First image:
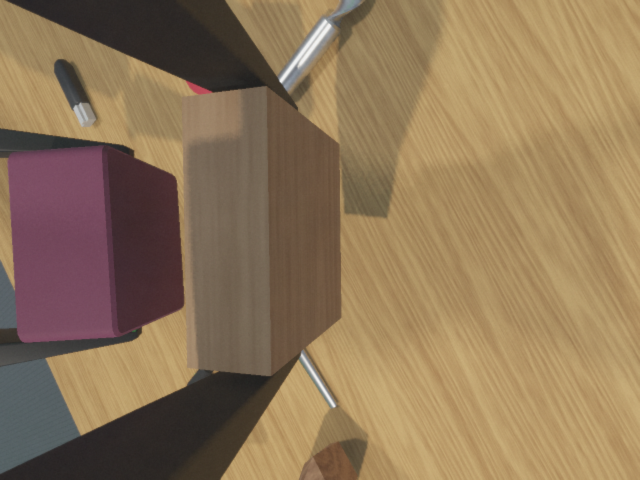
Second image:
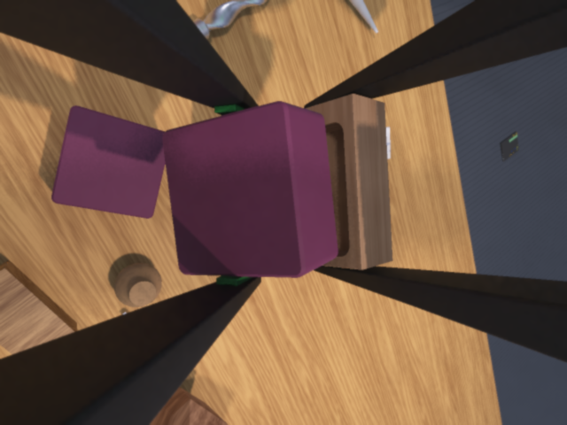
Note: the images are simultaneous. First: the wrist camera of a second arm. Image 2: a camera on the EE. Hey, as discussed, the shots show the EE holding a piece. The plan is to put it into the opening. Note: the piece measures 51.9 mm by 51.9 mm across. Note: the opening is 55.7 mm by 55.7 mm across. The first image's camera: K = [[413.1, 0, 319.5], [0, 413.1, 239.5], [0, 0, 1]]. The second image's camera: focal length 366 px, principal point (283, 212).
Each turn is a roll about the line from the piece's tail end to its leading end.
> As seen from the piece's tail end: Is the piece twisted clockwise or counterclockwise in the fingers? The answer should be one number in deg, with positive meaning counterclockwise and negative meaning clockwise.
+5
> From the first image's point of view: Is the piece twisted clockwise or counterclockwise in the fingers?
clockwise
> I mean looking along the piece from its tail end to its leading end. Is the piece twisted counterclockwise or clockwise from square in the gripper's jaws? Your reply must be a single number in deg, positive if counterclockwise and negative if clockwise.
+5
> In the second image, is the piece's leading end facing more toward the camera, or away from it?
away
